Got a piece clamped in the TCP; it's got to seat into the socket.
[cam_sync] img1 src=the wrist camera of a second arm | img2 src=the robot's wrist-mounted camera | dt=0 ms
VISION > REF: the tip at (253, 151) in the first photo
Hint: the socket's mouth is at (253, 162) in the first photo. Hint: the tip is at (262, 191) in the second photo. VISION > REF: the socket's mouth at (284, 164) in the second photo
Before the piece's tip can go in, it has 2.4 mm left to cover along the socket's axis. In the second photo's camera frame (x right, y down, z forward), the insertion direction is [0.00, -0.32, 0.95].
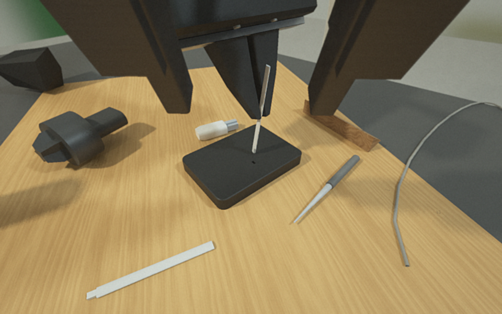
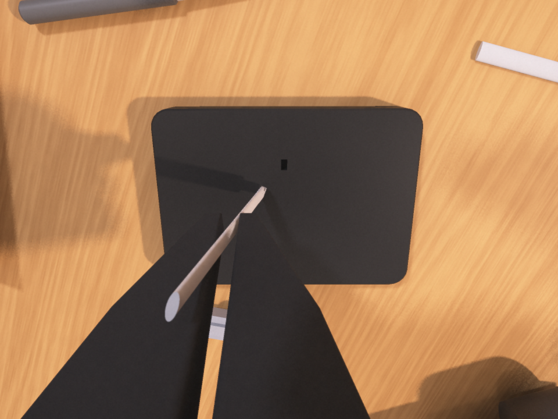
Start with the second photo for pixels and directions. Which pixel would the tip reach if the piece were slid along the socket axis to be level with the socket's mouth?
(262, 189)

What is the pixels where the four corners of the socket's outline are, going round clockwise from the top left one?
(281, 159), (287, 159), (287, 170), (281, 170)

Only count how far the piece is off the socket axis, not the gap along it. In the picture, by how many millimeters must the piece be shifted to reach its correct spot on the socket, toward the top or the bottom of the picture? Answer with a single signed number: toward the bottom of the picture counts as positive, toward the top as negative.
-9.6 mm

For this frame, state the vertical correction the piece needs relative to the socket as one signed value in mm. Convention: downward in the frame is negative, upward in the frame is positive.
+9.6 mm

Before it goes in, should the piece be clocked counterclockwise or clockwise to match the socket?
counterclockwise

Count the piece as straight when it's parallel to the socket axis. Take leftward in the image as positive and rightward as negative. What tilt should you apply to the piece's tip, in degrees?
9°

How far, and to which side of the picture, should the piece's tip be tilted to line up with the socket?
9° to the left

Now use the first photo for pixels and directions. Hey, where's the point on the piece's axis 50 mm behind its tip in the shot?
(262, 102)

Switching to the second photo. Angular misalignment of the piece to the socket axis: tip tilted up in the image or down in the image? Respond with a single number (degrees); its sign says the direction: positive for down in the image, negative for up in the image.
0

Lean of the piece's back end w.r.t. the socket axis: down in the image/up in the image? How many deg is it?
0°

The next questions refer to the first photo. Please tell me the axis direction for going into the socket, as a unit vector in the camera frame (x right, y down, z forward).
[0.01, 0.77, 0.64]

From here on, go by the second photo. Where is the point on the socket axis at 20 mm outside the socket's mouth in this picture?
(284, 177)

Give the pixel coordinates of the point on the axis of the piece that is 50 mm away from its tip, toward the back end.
(222, 243)

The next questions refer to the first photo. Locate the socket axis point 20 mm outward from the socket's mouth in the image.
(253, 145)

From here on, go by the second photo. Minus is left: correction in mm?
8.0 mm

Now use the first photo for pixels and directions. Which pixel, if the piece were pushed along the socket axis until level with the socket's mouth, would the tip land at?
(253, 153)

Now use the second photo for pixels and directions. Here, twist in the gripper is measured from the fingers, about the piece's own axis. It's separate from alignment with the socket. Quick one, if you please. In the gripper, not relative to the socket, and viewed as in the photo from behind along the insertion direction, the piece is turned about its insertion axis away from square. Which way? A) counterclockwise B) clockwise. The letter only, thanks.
B

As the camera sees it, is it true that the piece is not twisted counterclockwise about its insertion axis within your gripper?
Yes
